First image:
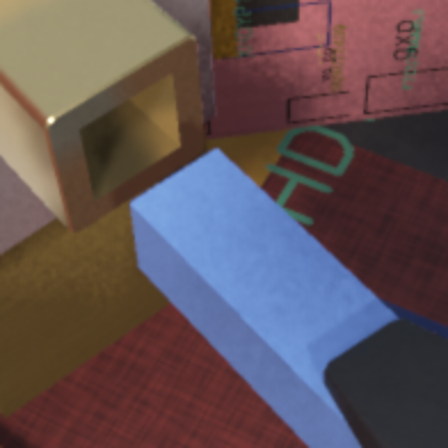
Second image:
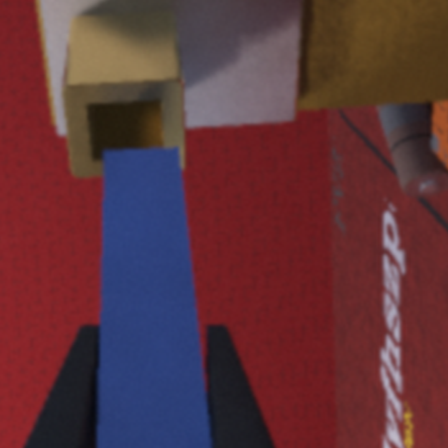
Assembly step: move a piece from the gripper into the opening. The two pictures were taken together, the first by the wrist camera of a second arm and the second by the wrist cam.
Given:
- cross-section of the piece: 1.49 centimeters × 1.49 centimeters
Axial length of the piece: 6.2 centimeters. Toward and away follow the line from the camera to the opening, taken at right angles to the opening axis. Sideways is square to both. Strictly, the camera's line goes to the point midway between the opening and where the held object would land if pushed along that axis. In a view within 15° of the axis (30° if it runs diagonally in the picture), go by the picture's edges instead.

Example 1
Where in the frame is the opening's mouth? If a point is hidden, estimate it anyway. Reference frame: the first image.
(132, 138)
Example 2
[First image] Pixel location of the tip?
(173, 205)
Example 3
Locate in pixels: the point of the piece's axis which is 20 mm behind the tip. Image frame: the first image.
(265, 296)
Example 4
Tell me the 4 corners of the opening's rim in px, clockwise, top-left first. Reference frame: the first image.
(79, 129), (172, 72), (180, 146), (94, 201)
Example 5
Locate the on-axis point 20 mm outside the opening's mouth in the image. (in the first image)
(219, 221)
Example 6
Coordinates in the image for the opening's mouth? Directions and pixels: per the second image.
(126, 131)
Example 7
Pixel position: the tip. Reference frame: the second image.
(142, 174)
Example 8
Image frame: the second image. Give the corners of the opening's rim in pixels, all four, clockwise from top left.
(85, 103), (161, 99), (164, 157), (92, 161)
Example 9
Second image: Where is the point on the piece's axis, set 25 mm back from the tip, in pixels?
(146, 276)
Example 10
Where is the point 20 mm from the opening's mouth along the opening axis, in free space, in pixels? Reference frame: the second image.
(126, 199)
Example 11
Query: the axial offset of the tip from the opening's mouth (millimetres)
12
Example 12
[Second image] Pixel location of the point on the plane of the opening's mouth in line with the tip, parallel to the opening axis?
(141, 136)
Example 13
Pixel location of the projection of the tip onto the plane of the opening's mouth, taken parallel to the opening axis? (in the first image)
(125, 158)
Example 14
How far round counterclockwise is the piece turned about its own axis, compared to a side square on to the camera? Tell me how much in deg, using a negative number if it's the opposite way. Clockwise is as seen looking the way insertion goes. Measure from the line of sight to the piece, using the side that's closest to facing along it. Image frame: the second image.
0
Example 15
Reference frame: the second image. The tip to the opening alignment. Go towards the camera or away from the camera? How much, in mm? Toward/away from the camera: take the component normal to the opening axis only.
2 mm towards
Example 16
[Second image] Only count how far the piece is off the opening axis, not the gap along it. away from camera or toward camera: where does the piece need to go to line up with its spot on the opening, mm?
toward camera, 2 mm
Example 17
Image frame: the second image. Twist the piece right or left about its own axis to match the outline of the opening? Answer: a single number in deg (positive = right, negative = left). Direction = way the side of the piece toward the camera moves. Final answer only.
-1
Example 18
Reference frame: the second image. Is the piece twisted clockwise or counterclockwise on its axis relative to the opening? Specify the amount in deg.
1° clockwise
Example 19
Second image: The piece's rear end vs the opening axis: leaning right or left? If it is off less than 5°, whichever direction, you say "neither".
neither
